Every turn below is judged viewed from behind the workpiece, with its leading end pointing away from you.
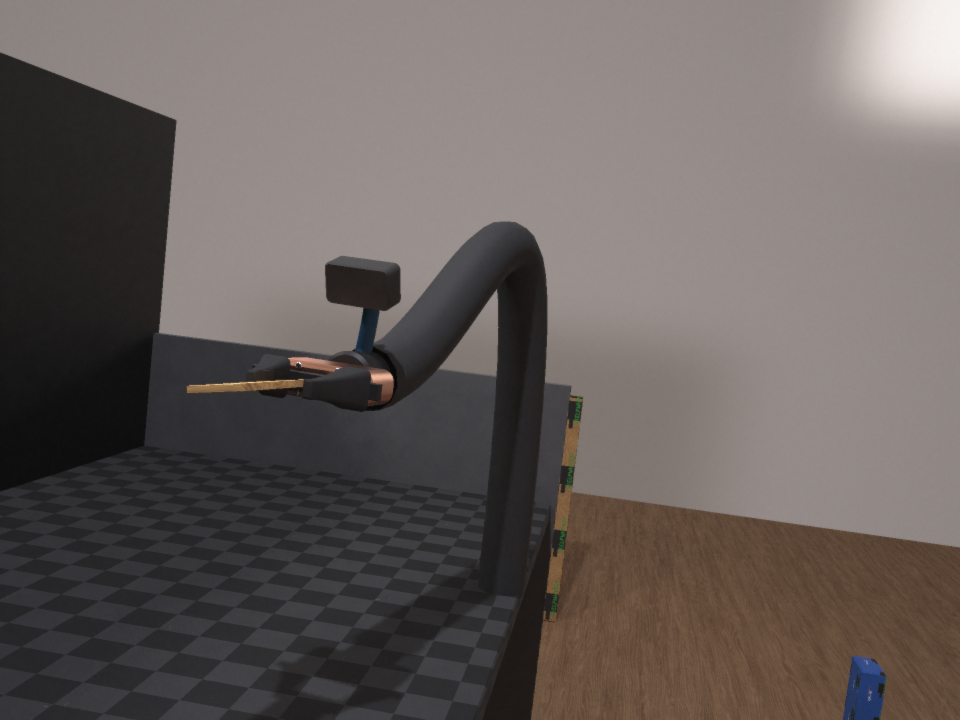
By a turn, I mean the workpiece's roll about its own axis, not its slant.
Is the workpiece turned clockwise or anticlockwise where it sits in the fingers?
Clockwise
